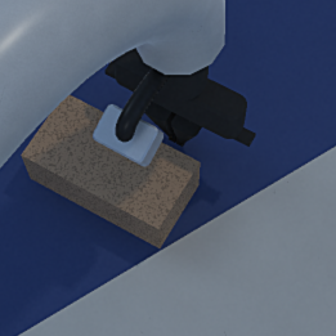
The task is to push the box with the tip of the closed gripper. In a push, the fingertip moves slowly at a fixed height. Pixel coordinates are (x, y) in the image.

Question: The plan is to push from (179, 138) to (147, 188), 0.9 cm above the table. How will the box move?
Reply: It slides, and turns clockwise by about 25° (seen from above).
